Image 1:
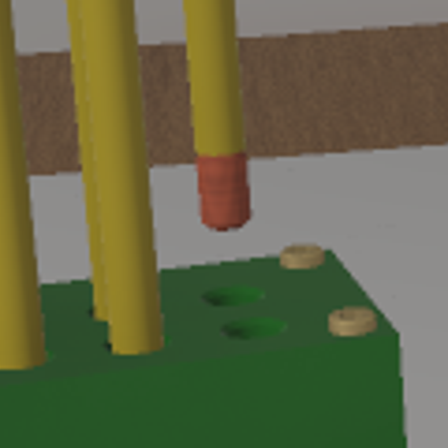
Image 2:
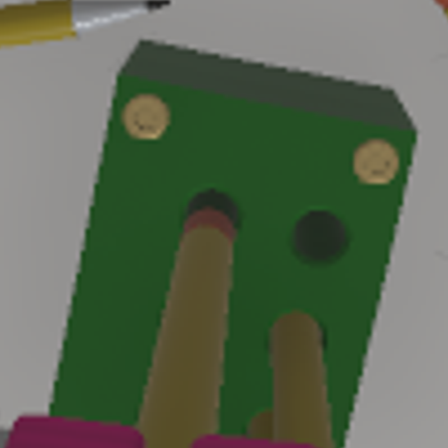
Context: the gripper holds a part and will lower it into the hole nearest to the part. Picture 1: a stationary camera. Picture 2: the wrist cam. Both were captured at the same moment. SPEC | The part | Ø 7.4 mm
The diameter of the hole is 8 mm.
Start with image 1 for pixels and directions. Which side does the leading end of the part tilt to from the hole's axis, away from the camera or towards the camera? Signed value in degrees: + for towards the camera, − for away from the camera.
0
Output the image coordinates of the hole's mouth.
(232, 296)
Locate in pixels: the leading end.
(226, 225)
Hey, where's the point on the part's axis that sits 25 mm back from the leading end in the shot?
(213, 59)
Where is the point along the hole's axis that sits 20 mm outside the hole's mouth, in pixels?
(221, 165)
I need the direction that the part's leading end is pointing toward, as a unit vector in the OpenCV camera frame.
[0.06, 0.96, 0.28]
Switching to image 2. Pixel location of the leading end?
(208, 232)
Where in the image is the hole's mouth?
(211, 215)
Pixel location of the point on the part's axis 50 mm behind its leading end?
(192, 335)
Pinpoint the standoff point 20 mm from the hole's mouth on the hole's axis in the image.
(206, 248)
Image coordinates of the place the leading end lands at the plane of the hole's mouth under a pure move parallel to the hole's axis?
(211, 215)
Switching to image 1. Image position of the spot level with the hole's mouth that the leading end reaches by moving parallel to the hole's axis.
(232, 296)
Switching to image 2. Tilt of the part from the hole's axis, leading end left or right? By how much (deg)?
0°
